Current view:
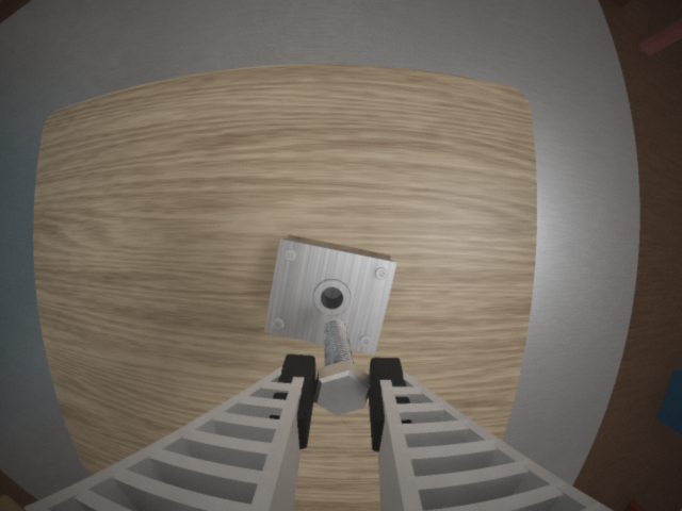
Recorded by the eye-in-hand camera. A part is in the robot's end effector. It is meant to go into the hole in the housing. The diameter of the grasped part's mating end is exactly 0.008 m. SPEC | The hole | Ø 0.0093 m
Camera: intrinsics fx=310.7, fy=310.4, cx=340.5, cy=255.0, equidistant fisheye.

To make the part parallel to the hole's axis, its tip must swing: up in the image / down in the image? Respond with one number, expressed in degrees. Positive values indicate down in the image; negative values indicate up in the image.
+9
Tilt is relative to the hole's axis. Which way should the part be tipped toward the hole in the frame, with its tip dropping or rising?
dropping
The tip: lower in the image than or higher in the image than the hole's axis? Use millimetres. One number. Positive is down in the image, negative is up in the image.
+6
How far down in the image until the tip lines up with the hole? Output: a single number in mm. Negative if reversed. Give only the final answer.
-6
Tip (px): (335, 328)
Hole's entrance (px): (331, 298)
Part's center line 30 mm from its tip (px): (340, 381)
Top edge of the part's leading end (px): (335, 318)
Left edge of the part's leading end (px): (324, 329)
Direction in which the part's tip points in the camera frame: [-0.06, -0.23, 0.97]
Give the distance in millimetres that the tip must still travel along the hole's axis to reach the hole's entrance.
Unclear from nearly end-on: probably 20 to 33 mm. A look from the side would help.
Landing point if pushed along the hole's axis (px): (336, 311)
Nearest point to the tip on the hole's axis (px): (330, 312)
